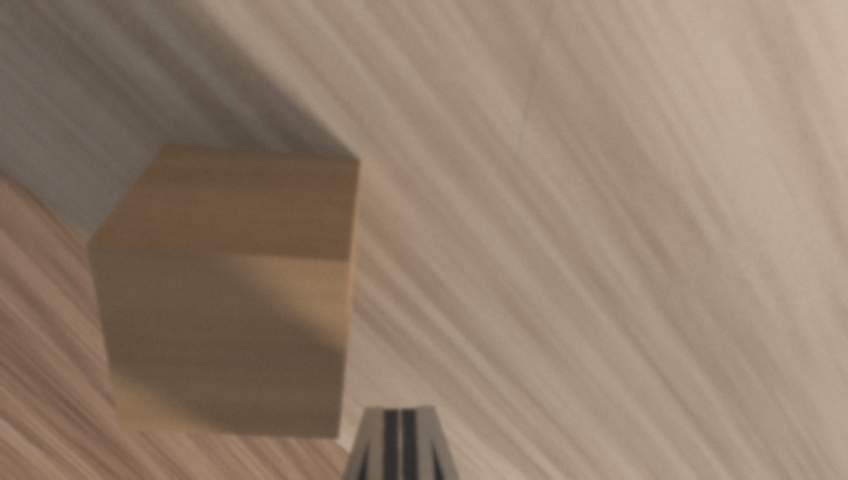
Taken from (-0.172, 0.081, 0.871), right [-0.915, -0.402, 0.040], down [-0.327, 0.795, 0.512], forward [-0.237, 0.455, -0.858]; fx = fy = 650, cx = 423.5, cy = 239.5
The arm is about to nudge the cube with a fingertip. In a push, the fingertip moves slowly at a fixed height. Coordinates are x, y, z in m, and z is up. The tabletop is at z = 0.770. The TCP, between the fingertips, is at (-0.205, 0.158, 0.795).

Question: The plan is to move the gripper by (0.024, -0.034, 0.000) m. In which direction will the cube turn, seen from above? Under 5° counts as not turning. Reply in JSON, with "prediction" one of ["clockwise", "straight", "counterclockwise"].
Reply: {"prediction": "counterclockwise"}

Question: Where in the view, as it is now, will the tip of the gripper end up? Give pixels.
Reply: (331, 223)

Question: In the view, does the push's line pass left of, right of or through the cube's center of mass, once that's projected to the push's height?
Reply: Right of it
